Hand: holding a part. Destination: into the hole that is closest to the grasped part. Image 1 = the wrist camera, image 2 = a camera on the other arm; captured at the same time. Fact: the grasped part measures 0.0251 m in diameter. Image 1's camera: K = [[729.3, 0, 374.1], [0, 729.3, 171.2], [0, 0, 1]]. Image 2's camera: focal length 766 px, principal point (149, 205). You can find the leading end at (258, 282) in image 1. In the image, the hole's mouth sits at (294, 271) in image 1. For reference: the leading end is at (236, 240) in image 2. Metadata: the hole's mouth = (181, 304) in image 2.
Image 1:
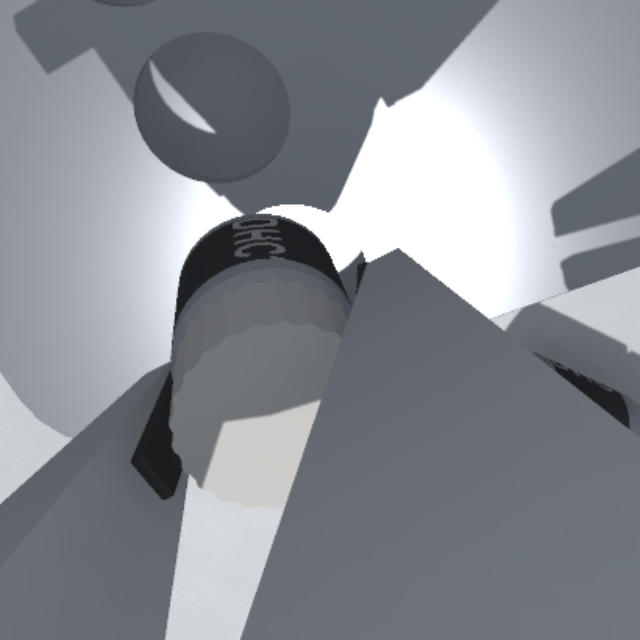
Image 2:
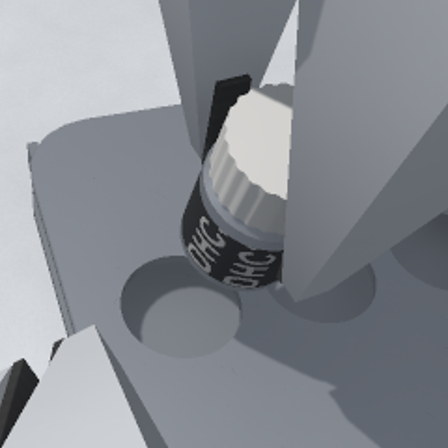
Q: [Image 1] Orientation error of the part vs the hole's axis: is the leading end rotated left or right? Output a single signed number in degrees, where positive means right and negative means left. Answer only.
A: -10
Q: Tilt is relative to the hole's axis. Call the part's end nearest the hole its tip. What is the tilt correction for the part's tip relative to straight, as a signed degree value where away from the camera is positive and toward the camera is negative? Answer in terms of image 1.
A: -9°
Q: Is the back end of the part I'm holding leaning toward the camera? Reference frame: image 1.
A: Yes.
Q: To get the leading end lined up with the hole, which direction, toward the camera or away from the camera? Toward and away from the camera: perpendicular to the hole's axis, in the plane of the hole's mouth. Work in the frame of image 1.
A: Away
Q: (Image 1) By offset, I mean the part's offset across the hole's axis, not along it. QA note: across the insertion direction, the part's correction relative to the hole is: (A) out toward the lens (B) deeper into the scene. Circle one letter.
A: B
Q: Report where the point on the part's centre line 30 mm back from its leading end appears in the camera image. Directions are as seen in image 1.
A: (272, 376)
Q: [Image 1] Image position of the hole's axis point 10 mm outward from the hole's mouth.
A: (288, 297)
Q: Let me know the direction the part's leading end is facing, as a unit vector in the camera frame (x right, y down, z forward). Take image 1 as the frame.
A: [-0.21, -0.25, 0.95]
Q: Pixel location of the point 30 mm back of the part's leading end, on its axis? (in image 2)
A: (277, 167)
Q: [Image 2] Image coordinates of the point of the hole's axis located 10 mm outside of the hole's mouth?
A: (186, 278)
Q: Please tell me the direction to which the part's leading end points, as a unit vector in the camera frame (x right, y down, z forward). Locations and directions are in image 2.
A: [-0.15, 0.47, 0.87]
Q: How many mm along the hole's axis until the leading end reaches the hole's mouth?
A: 21.3 mm
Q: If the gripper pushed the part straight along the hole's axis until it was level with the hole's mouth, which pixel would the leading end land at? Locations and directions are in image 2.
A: (221, 296)
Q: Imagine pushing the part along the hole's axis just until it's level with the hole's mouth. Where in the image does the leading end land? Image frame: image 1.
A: (274, 227)
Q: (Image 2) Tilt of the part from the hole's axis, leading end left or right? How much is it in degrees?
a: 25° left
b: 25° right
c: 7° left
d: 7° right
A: c
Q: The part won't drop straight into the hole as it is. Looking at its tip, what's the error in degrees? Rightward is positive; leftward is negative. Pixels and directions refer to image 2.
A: -7°
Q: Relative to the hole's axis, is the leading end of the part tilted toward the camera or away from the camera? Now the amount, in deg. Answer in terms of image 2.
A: Away, 11°
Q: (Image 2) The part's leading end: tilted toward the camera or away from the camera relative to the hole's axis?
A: Away
